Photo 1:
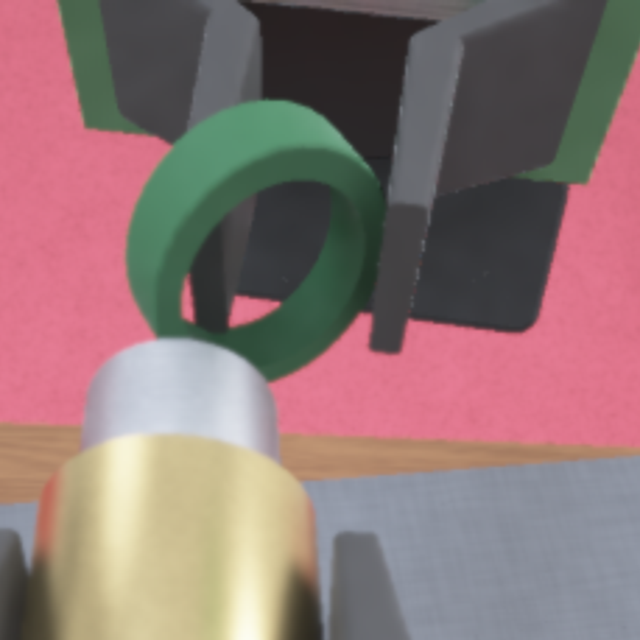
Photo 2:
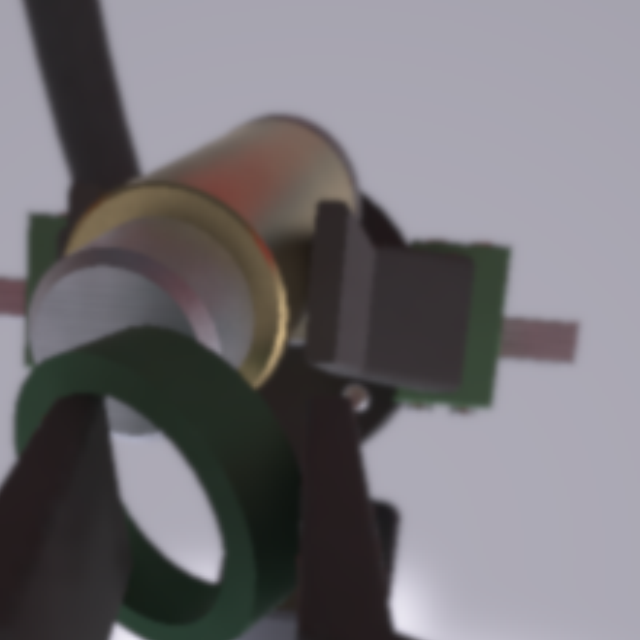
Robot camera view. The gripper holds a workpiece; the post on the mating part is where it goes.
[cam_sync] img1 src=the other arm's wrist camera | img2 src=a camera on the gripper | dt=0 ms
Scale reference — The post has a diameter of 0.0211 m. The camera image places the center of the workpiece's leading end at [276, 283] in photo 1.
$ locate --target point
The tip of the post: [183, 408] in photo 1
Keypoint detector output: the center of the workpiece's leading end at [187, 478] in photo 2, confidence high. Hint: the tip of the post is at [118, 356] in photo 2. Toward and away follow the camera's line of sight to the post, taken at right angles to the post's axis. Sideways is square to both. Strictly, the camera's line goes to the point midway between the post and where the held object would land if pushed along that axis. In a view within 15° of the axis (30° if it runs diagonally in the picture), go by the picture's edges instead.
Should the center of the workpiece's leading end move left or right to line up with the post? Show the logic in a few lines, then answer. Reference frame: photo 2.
Leading end at [187, 478], post at [118, 356]
Gap along the axis ≈ 11.8 mm
Pushed straight on, it lands at [222, 425]
Its miss has a component of 124.1 px right
Scale that way ≈ 9.91 px/mm
Offset = 124.1 / 9.91 = 12.5 mm
So: left
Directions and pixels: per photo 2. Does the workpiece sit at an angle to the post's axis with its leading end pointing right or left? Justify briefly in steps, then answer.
Leading end at [187, 478]
10 mm back along its center line: [107, 526]
If it were straight, that would be at [150, 535]
The difference has a component of 36.8 px left
At about 11.93 px/mm, that's 36.8 / 11.93 = 3.1 mm
Its back end leans asin(3.1 / 10) = 18° that way, so its leading end points right
So: right
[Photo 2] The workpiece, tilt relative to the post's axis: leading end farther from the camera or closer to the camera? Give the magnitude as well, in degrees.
closer, 17°
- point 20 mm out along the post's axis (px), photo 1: [185, 288]
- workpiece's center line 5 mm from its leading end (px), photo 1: [256, 256]
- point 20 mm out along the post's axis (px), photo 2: [27, 441]
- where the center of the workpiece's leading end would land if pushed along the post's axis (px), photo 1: [280, 358]
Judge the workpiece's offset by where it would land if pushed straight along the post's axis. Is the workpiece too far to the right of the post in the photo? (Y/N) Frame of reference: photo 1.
Y
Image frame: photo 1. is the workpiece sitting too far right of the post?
yes
